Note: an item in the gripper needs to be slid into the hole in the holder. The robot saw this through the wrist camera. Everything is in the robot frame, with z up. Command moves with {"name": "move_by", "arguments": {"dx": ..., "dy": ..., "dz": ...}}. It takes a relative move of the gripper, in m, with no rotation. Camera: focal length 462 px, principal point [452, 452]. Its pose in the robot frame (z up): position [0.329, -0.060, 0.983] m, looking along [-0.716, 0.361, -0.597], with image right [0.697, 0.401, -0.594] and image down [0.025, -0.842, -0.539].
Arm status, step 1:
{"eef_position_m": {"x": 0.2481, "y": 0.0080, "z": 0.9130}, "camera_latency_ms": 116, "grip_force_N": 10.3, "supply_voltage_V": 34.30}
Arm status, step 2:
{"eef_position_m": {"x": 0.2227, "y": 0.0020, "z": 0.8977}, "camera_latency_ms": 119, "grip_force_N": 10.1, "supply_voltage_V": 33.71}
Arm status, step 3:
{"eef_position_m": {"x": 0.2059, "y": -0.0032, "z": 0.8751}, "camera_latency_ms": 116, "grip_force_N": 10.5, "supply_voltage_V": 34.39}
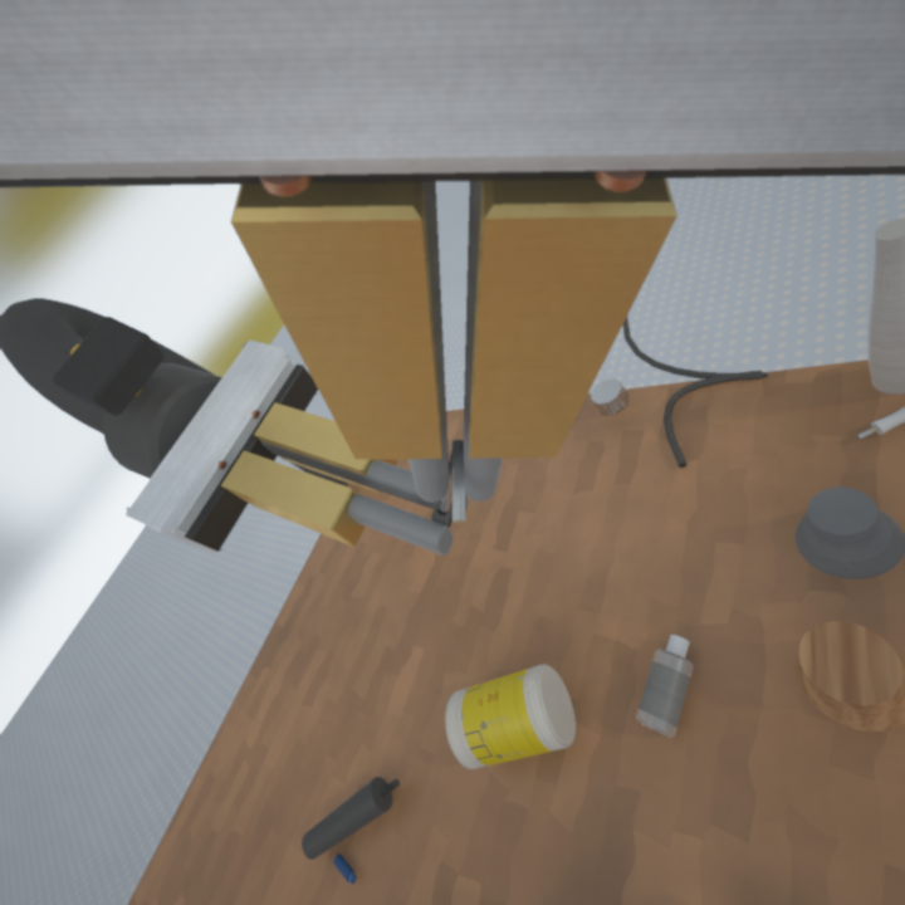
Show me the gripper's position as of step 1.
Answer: {"x": 0.2481, "y": 0.0080, "z": 0.9130}
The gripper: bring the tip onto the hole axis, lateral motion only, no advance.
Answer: {"name": "move_by", "arguments": {"dx": -0.0010, "dy": -0.0002, "dz": 0.0009}}
